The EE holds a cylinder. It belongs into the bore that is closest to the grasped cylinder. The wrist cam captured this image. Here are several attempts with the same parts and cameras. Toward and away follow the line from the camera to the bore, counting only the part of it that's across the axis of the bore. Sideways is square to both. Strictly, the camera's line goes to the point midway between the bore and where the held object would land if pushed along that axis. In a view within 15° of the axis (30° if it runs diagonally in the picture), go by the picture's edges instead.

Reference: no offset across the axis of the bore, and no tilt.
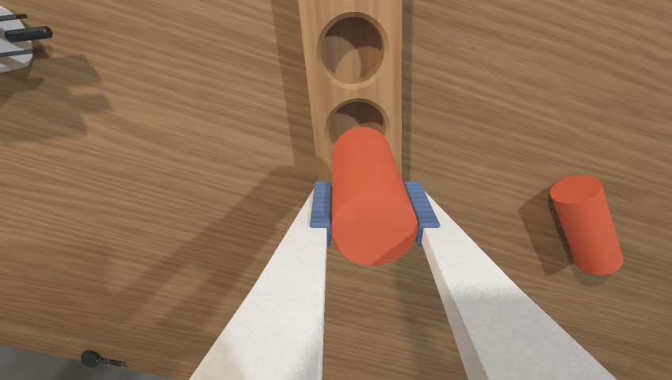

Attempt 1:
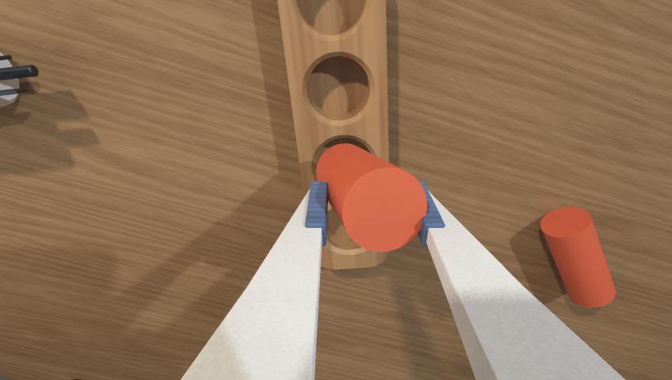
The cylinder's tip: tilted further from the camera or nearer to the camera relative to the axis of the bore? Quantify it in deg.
further, 12 deg
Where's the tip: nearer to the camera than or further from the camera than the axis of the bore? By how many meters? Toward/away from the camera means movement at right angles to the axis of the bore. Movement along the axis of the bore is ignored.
nearer, 0.0071 m
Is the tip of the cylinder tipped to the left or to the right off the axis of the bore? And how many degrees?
left, 11 deg
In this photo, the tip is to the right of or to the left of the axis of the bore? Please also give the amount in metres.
left, 0.0002 m
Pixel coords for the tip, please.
[344, 171]
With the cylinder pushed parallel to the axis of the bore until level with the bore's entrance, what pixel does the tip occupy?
[343, 152]
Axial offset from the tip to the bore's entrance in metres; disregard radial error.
0.0225 m

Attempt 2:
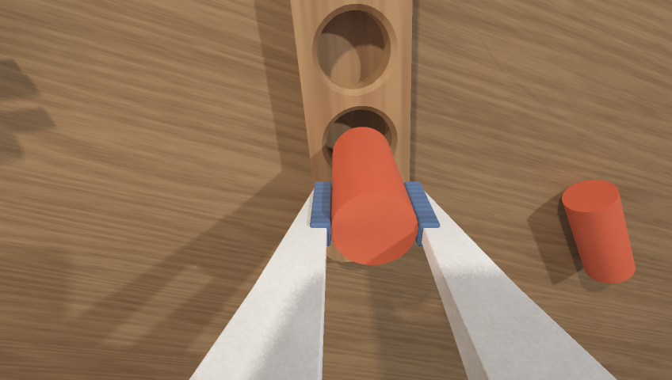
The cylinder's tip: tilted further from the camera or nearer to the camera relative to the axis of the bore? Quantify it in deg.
further, 3 deg
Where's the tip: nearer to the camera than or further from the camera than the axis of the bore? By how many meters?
further, 0.0025 m
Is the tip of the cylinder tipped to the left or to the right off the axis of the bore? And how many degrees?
right, 5 deg
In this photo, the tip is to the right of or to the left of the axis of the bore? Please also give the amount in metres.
left, 0.0013 m
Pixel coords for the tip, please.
[361, 154]
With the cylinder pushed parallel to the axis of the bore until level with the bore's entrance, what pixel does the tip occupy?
[359, 150]
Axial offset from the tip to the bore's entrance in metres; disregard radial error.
0.0047 m

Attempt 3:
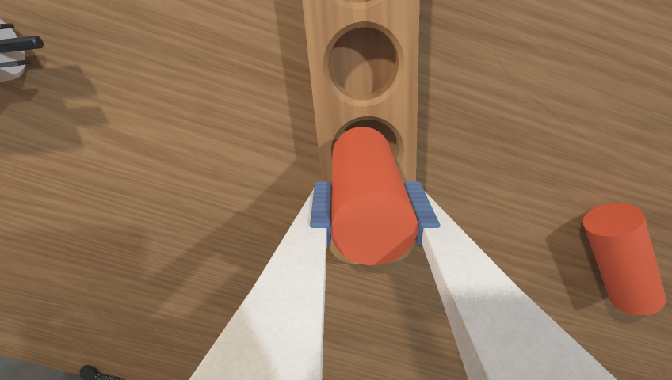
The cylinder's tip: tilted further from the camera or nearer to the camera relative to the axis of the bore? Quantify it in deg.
0 deg
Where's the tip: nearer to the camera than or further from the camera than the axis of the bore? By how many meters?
nearer, 0.0030 m
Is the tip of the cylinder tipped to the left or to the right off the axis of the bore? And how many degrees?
left, 3 deg
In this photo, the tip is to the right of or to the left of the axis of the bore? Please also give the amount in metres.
left, 0.0025 m
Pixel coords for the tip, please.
[361, 154]
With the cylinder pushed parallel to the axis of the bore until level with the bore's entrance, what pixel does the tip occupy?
[361, 145]
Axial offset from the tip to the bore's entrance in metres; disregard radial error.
0.0106 m

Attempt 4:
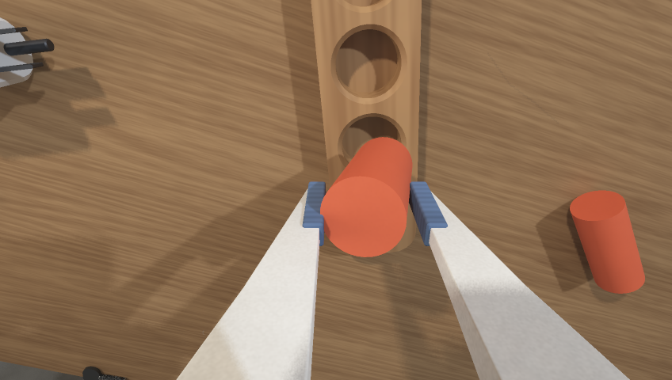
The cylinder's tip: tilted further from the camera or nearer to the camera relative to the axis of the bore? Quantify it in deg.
further, 12 deg
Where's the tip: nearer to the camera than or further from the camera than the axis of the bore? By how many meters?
further, 0.0009 m
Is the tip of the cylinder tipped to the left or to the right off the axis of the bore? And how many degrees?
right, 10 deg
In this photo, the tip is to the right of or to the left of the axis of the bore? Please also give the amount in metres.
right, 0.0026 m
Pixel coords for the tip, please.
[383, 165]
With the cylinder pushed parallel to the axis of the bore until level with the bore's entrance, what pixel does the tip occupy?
[377, 147]
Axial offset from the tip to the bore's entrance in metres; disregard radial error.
0.0205 m
